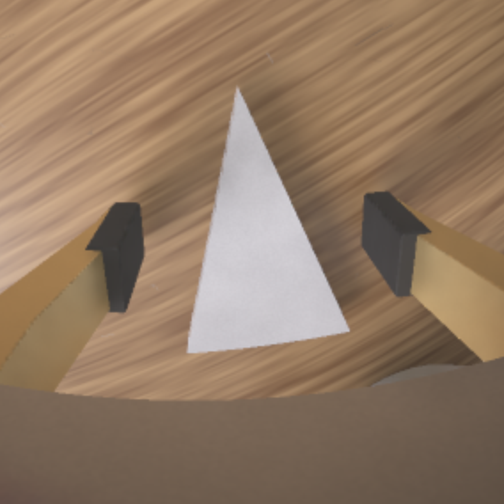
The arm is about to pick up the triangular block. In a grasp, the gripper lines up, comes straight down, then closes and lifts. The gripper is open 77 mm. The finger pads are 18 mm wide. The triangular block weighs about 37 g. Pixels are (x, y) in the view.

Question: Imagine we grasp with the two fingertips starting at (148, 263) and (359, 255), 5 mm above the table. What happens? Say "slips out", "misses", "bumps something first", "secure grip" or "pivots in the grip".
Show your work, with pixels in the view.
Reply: Way in: clear.
The fingers overlap it by 9 mm from their tips.
Width at the pads: 46 mm
Once gripped, the pads press on it about 20° from head-on.
Weight: about 37 g
Center of mass: (259, 264), 0 mm horizontally from the middle of where it's gripped
The pads can hold that.
Answer: secure grip
